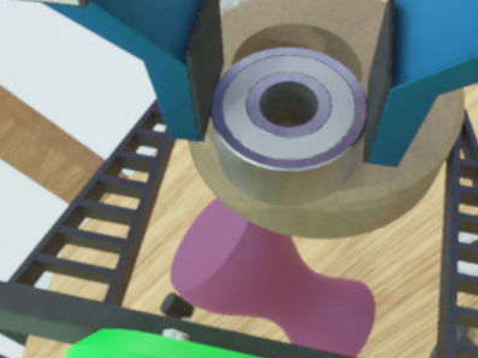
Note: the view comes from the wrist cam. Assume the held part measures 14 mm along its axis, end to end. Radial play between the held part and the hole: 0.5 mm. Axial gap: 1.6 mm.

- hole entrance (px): (296,68)
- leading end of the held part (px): (287,143)
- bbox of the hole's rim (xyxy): [231, 23, 362, 120]
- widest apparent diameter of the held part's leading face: 142 px
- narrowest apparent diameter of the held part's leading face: 116 px
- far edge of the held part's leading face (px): (292,89)
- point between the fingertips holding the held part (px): (289,109)
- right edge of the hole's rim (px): (362,74)
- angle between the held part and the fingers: 1°
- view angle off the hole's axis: 43°
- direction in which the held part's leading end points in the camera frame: [0.03, 0.55, 0.84]
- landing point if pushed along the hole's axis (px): (286,147)
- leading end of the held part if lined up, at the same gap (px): (296,64)

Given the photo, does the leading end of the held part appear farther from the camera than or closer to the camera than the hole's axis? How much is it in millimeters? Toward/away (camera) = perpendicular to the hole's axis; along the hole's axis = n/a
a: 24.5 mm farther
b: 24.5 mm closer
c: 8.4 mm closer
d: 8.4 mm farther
b

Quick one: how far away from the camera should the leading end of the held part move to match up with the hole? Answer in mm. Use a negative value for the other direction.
+24.5

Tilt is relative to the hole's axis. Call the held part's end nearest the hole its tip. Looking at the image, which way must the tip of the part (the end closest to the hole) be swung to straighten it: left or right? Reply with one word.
left

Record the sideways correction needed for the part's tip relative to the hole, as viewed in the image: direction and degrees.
Left, 2°
